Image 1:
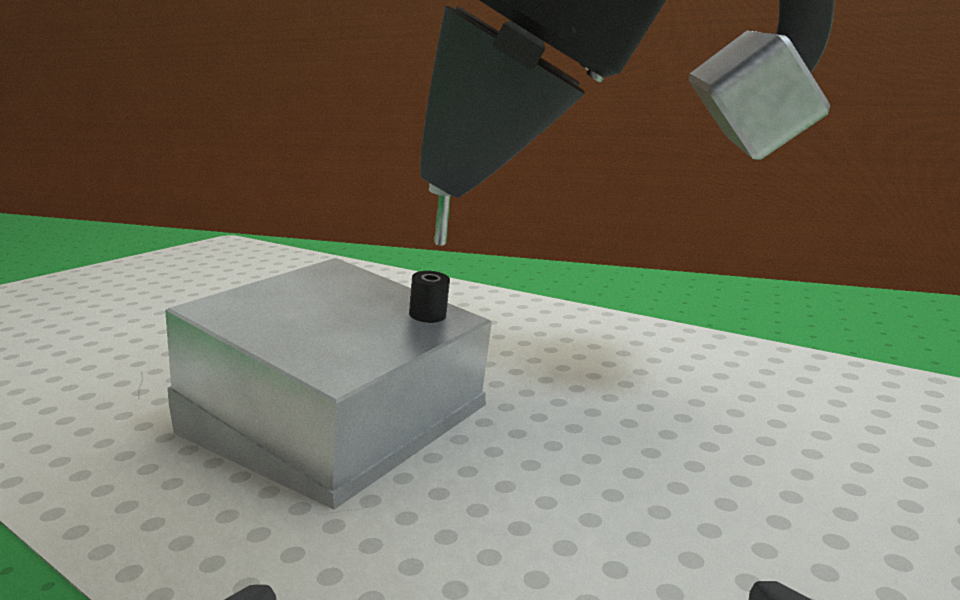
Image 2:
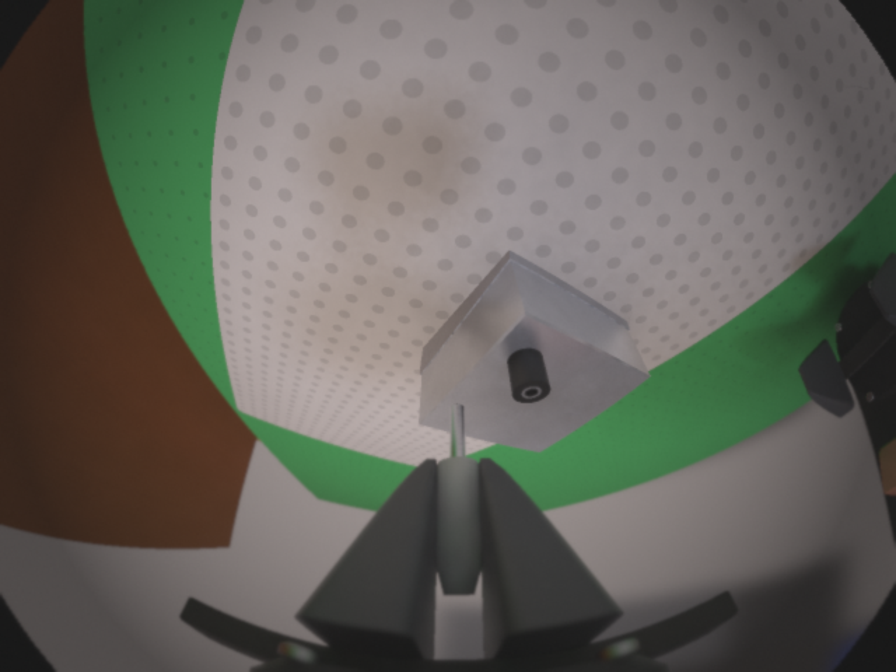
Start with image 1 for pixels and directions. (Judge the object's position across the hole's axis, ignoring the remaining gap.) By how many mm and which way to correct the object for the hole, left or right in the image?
1.8 mm left
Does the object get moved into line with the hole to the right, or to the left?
left
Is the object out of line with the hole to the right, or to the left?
right
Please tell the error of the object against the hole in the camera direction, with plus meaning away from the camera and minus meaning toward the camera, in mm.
+21.9 mm
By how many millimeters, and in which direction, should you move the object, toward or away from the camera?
21.9 mm toward the camera
